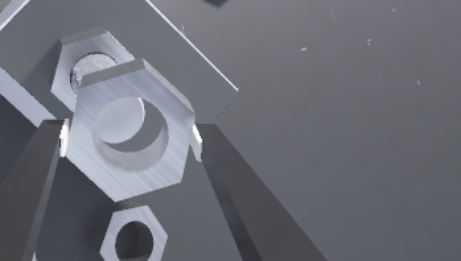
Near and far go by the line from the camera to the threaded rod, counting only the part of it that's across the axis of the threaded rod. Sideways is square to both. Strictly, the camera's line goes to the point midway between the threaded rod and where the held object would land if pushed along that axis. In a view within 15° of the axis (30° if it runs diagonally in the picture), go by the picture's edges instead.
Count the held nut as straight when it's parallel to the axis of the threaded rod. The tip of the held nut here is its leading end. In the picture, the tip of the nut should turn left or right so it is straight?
left
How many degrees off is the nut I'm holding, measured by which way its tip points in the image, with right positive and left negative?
7°
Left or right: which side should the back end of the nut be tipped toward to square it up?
Right
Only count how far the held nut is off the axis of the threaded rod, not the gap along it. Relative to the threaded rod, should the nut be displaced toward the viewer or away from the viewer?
Away from the viewer
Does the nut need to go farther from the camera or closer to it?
Farther from the camera, by 2 mm.
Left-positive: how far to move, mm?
3 mm
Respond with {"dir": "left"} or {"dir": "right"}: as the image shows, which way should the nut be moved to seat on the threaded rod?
{"dir": "left"}
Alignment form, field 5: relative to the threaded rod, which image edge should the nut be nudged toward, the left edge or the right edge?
Left edge
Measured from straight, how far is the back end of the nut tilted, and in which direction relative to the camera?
6°, toward the camera
